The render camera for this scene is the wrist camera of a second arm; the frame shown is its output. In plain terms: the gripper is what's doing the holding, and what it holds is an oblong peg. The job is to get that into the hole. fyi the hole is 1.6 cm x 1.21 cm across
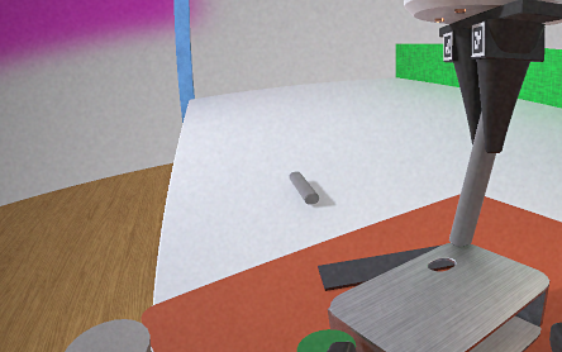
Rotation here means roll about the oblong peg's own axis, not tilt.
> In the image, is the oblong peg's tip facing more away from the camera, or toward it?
away

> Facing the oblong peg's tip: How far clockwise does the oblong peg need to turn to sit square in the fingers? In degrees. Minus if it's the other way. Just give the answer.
-23

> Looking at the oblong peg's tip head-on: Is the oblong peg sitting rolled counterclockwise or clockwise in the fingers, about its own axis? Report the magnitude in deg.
23 degrees clockwise
